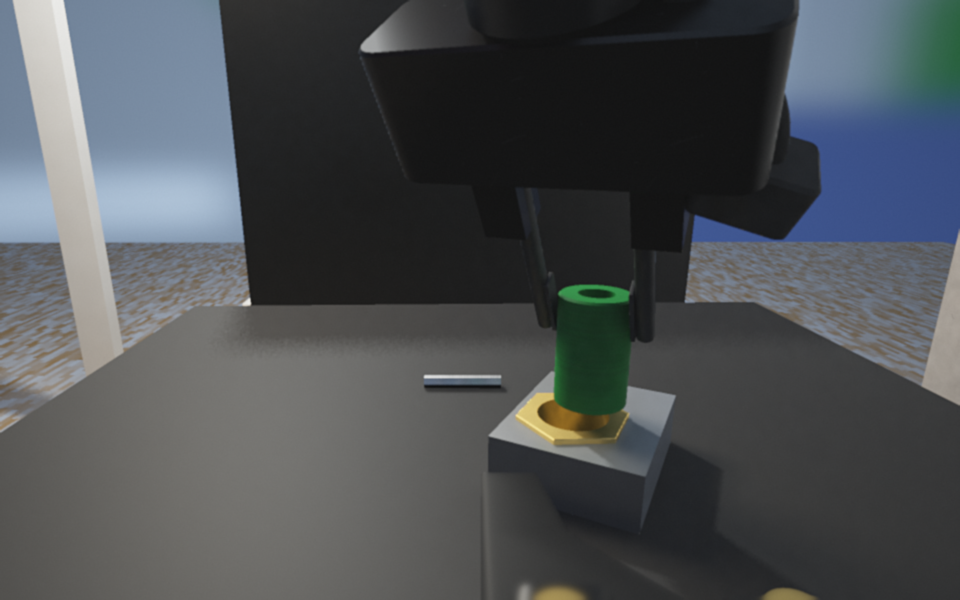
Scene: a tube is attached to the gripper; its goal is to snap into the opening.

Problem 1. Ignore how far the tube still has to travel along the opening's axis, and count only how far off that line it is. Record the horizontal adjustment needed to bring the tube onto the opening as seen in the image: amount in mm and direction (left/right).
7.7 mm left
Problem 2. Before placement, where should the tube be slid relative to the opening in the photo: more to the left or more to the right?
It should be slid more to the left.
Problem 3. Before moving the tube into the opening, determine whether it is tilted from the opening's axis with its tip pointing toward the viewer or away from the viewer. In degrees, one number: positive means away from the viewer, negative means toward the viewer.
0.0
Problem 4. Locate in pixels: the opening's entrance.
x=572, y=413
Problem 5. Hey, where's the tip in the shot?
x=589, y=398
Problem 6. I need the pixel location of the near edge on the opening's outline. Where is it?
x=571, y=430
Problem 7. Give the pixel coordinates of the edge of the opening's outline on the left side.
x=537, y=410
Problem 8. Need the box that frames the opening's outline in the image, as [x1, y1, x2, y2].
[537, 398, 609, 431]
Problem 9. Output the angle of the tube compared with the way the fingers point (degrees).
33.3°
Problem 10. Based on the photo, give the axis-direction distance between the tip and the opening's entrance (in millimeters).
8.5 mm
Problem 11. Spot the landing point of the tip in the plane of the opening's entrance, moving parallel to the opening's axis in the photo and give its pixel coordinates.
x=588, y=413
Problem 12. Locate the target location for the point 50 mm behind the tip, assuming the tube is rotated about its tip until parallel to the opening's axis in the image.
x=595, y=303
